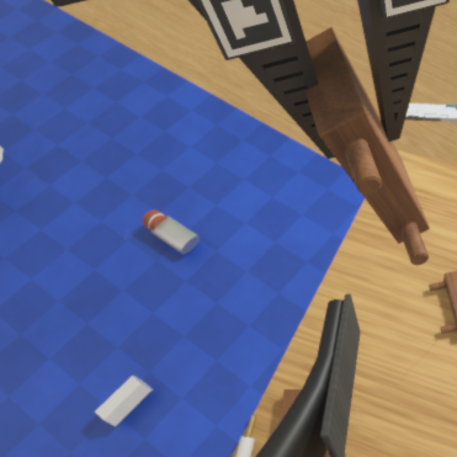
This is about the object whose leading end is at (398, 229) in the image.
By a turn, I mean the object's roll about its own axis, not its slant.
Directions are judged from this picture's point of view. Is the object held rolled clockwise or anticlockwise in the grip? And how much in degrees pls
14.6° anticlockwise
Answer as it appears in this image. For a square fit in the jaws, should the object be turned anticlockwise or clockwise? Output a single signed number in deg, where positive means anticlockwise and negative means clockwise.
-14.6
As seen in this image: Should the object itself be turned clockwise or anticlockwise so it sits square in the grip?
clockwise
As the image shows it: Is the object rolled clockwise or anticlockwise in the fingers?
anticlockwise
